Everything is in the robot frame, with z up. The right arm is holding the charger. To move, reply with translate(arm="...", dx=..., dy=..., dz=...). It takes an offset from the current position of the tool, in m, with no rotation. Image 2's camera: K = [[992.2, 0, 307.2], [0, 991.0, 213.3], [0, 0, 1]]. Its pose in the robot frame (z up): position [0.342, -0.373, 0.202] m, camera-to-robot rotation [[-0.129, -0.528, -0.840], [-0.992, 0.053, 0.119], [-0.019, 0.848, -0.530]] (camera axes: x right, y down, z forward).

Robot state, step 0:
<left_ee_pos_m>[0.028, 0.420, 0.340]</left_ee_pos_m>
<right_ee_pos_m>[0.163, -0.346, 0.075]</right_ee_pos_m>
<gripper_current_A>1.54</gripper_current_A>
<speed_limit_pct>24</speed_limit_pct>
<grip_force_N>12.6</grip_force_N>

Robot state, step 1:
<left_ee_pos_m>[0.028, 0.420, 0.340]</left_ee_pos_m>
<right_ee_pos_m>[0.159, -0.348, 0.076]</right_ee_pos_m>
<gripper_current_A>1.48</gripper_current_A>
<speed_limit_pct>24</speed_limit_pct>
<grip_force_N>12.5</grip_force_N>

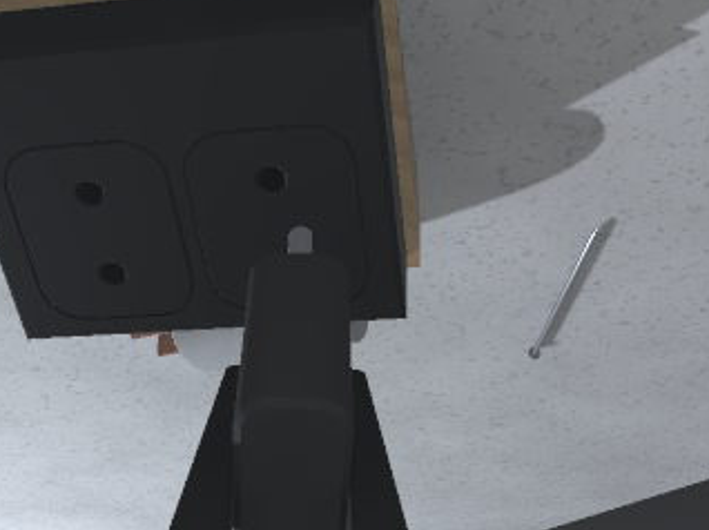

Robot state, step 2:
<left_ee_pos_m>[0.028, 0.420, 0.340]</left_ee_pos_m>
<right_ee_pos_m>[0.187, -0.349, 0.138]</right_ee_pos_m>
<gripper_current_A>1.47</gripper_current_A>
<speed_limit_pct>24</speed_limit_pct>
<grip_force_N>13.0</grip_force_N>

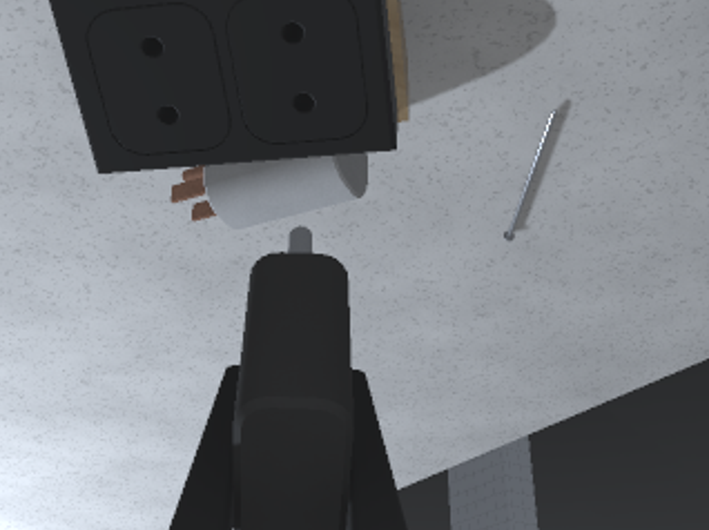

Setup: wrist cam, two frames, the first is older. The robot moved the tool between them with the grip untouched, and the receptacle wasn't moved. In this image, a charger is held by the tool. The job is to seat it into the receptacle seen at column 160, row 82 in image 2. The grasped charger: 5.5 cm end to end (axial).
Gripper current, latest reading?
1.47 A

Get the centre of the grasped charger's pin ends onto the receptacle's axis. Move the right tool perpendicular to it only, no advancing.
translate(arm="right", dx=0.008, dy=0.042, dz=-0.005)

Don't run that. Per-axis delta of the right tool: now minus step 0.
[0.024, -0.003, 0.063]

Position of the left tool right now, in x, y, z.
[0.028, 0.420, 0.340]

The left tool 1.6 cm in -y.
translate(arm="left", dx=0.000, dy=-0.016, dz=0.000)
